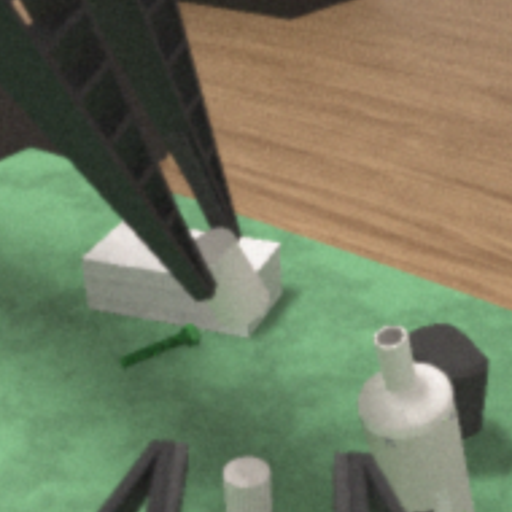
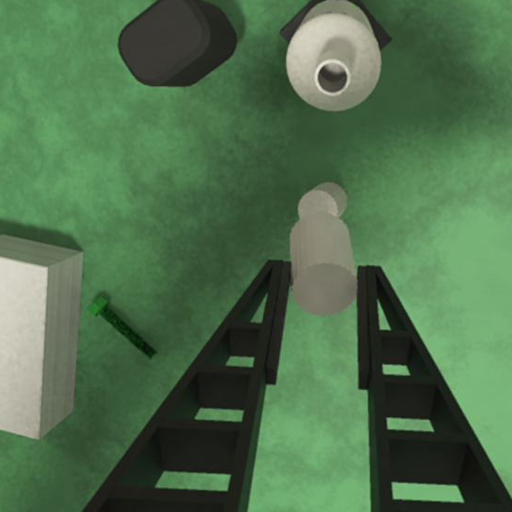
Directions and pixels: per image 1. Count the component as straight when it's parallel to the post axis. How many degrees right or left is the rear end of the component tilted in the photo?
10° left.
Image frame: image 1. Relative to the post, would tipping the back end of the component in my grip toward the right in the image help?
Yes
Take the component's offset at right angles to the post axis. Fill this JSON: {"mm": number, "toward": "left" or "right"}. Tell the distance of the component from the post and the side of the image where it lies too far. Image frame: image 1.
{"mm": 39, "toward": "left"}
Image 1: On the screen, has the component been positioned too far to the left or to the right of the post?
It has been positioned too far to the left.
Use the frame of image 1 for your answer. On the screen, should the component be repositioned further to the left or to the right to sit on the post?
It should be repositioned further to the right.
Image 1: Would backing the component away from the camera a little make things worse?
Yes
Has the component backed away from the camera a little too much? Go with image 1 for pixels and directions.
Yes
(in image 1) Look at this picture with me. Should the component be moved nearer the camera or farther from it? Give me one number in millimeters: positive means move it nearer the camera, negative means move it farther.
+19 mm
